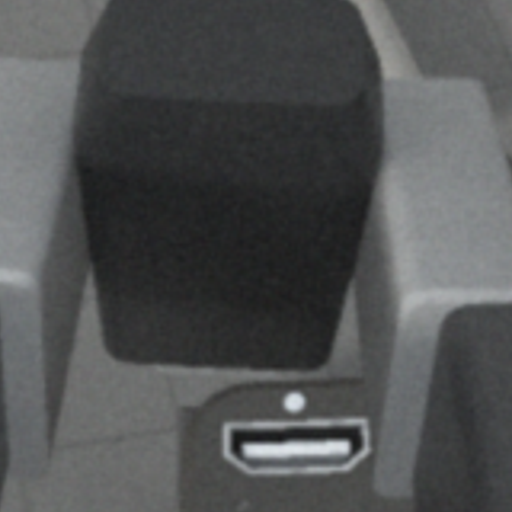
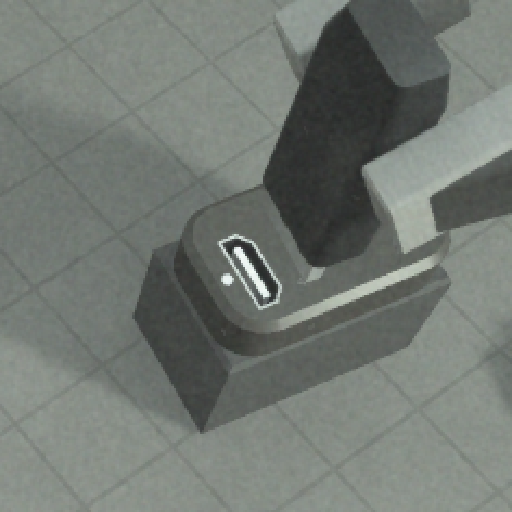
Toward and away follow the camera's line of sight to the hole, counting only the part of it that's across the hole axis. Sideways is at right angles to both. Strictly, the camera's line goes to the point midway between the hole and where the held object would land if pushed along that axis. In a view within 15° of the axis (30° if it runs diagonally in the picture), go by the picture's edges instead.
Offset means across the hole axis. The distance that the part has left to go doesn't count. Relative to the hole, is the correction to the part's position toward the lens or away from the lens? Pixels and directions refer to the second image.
Away from the lens

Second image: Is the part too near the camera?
Yes

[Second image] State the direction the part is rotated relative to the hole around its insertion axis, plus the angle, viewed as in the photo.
clockwise, 3.8°

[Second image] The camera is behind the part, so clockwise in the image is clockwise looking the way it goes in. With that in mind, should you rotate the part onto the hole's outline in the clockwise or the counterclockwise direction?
Rotate it in the counterclockwise direction.

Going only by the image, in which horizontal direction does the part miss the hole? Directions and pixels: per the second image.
Rightward
